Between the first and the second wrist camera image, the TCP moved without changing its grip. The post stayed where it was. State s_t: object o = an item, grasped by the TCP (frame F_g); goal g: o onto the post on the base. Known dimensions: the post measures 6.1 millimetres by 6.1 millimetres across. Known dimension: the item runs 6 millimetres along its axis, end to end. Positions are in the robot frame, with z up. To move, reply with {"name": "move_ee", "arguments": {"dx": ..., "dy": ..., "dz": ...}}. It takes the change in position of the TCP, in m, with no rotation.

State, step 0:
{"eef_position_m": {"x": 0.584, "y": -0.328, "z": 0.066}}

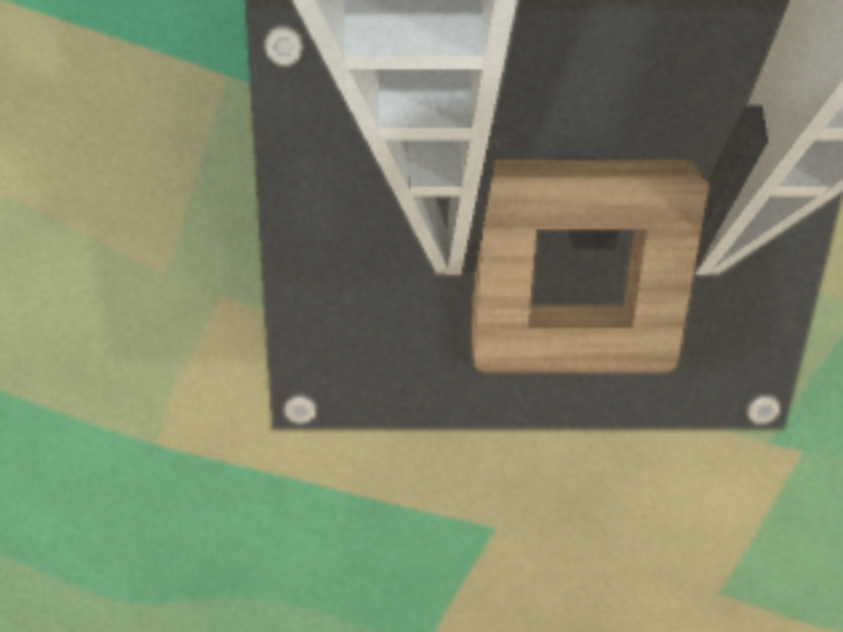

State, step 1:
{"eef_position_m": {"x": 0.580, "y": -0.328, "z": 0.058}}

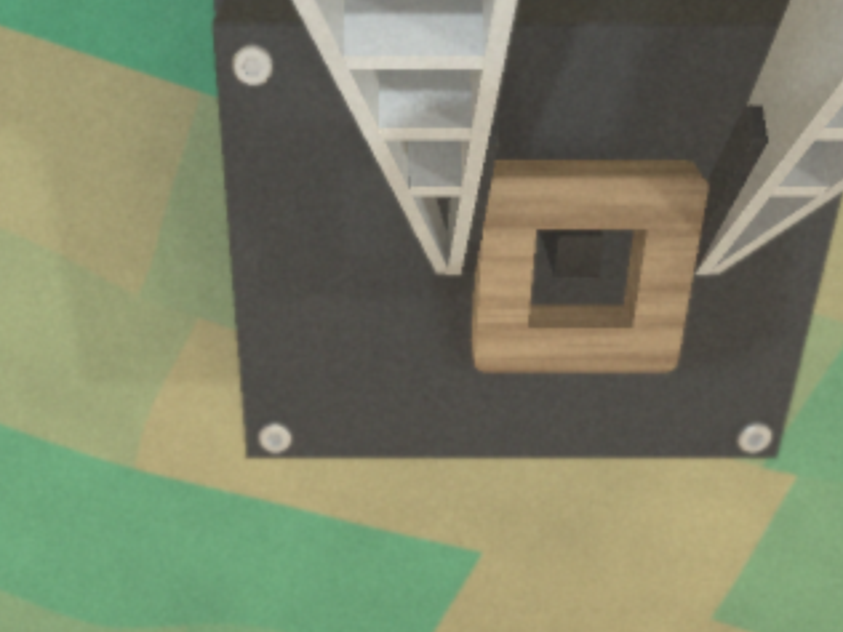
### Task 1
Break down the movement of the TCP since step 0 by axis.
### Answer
{"x": -0.004, "y": 0.000, "z": -0.008}
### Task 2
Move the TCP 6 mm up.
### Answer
{"name": "move_ee", "arguments": {"dx": 0.000, "dy": 0.000, "dz": 0.006}}
